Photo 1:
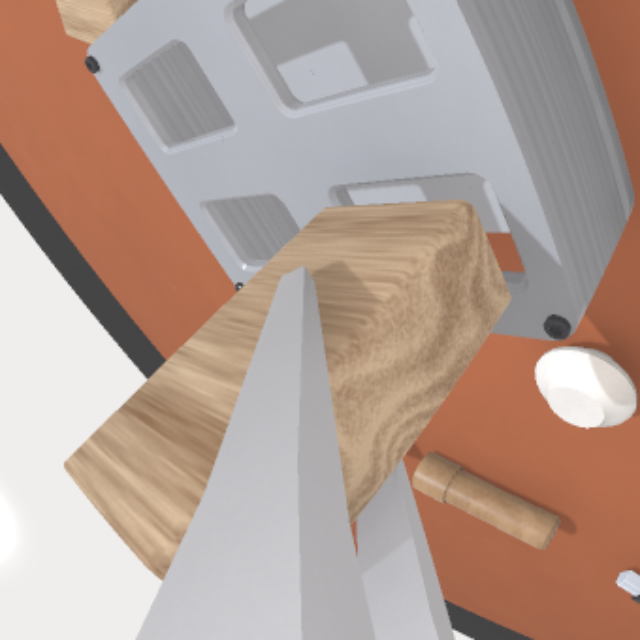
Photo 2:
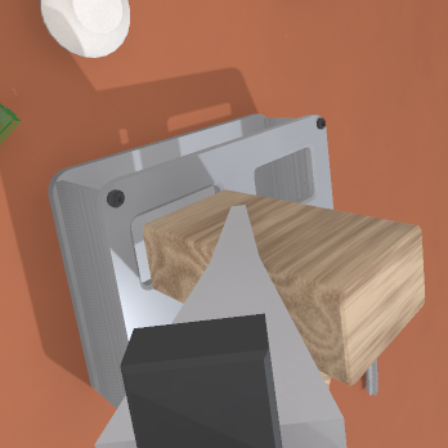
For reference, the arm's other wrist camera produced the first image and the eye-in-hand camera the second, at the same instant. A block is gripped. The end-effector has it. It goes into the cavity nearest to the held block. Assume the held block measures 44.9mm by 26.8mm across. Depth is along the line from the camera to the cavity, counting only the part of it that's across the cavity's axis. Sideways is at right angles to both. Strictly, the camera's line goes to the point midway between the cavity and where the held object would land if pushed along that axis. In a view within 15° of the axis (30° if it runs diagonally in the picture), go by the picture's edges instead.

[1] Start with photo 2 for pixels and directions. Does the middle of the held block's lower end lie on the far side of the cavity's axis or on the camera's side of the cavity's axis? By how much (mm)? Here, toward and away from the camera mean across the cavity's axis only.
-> 1 mm to the camera's side
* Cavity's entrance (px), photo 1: (422, 235)
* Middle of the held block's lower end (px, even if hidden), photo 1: (412, 250)
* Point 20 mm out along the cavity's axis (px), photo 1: (373, 292)
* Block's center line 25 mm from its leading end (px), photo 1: (347, 326)
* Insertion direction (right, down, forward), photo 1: [0.62, -0.63, 0.46]
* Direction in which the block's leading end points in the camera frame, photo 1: [0.62, -0.63, 0.46]
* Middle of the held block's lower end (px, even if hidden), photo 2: (192, 236)
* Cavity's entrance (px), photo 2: (185, 232)
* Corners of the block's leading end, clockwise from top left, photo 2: (142, 226), (226, 189), (234, 244), (153, 289)
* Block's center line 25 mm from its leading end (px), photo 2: (236, 250)
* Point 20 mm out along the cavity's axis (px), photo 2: (218, 243)
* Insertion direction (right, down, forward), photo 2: [-0.70, -0.05, 0.71]
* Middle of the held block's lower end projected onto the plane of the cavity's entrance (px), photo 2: (184, 233)
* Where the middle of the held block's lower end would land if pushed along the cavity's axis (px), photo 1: (424, 236)
